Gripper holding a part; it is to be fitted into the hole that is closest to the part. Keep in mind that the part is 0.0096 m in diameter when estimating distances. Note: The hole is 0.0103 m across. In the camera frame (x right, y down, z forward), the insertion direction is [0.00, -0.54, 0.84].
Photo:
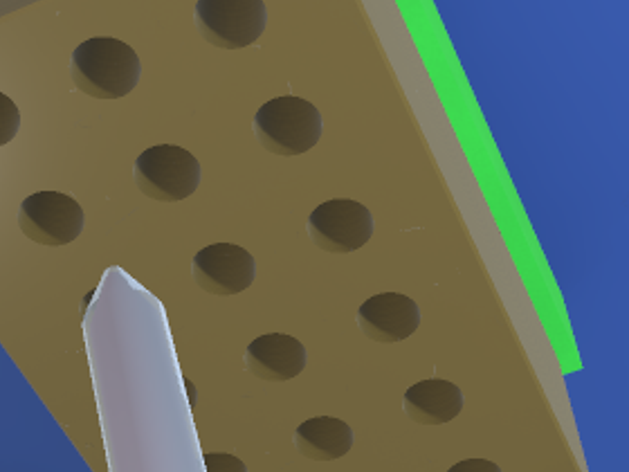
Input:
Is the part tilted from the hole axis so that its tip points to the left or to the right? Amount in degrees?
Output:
Left, 13°

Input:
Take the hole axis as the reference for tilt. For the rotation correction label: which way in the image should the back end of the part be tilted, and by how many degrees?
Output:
Left, 13°

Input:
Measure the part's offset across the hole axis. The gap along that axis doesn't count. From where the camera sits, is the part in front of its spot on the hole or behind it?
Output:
behind

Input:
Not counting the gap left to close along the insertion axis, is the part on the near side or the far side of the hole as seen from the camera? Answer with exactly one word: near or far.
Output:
far

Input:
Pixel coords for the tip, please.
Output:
(113, 274)

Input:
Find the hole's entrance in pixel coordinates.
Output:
(105, 68)

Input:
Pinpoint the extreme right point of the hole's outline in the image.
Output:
(140, 73)

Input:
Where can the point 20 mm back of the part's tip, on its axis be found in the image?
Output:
(139, 390)

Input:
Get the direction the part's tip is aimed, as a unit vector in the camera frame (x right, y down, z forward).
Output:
[-0.21, -0.56, 0.80]

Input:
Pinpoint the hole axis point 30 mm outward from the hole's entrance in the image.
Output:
(85, 185)

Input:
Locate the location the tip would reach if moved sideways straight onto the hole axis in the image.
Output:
(73, 251)

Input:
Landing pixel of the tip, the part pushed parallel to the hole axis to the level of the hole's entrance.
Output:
(137, 88)
